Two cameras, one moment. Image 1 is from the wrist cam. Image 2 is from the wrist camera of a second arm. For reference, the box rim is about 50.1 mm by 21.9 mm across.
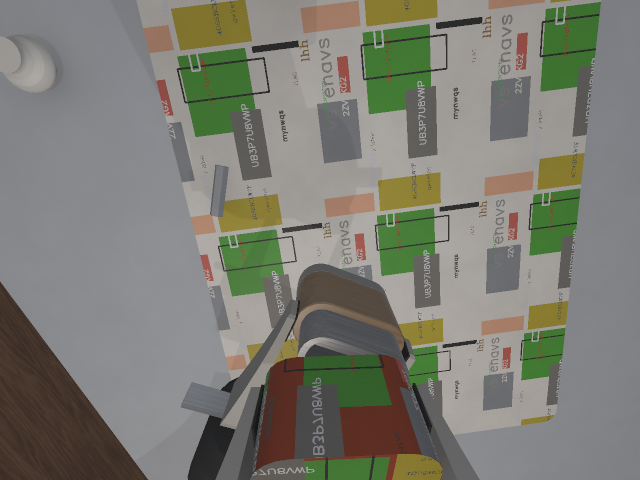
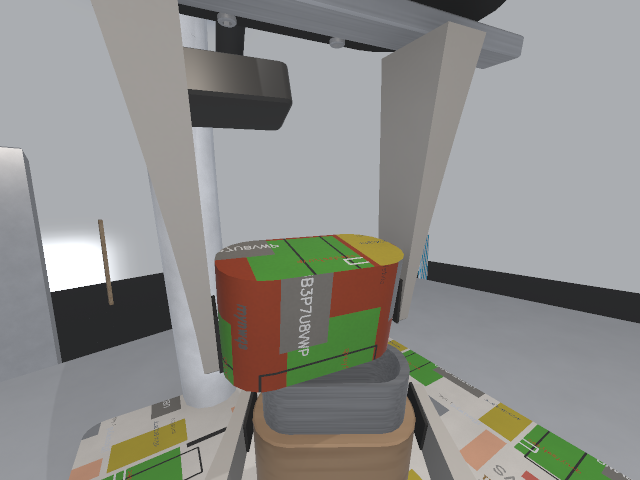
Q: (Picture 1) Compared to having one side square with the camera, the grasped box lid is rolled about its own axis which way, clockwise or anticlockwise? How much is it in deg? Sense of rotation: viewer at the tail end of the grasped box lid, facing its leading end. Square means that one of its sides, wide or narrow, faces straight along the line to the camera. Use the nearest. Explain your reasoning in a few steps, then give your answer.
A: Across its leading end, its midline runs from (266, 382) to (404, 377)
Square to the camera, that would run from (267, 386) to (405, 372)
So it's rolled about 5° clockwise
Answer: Clockwise, 5 degrees

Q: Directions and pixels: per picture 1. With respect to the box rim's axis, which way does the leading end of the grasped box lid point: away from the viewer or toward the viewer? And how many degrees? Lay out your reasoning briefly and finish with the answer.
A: If it were straight, the grasped box lid would be seen about 49° from end-on
It's seen about 53° from end-on
Its tail end leans 53 - 49 = 4° away from the viewer, so its leading end points toward the viewer
Answer: Toward, 4 degrees

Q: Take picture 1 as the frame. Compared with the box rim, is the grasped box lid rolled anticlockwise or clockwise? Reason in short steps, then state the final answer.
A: Across its leading end, its midline runs from (266, 382) to (404, 377)
Matched to the box rim, that would run from (269, 362) to (396, 394)
So it's rolled about 23° anticlockwise
Answer: Anticlockwise

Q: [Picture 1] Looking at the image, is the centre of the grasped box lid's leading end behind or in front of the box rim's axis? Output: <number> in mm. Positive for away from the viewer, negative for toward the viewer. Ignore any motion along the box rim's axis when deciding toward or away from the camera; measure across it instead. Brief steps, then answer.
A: Picture 1: leading end at (336, 379), box rim at (354, 368)
Picture 2: leading end at (310, 344), box rim at (334, 361)
Let g be the gap along the axis, d the offset away from picture 1's camera, and s the offset to the right in picture 1
s ≈ -7.9 mm
In picture 1 it looks 3.2 mm out along the axis: 0.73 g + 0.68 d + 0.03 s = 3.2
In picture 2 it looks 4.8 mm out along the axis: 0.77 g - 0.53 d + 0.36 s = 4.8
Solving: g = 7.7 mm, d = -3.2 mm
Answer: -3.2

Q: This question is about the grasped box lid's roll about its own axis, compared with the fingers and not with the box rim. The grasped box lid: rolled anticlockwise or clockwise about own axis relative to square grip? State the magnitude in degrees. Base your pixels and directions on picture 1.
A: 0 degrees
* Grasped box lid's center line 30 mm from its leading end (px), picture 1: (345, 470)
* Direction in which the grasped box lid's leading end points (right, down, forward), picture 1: [-0.04, -0.43, 0.90]
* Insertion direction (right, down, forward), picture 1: [-0.01, -0.36, 0.93]
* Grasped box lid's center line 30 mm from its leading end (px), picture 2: (315, 261)
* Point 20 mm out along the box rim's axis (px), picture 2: (336, 309)
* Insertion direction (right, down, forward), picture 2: [-0.01, 0.96, 0.27]
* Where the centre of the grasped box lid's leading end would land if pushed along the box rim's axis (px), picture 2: (310, 363)
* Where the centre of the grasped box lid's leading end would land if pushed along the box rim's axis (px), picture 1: (335, 364)
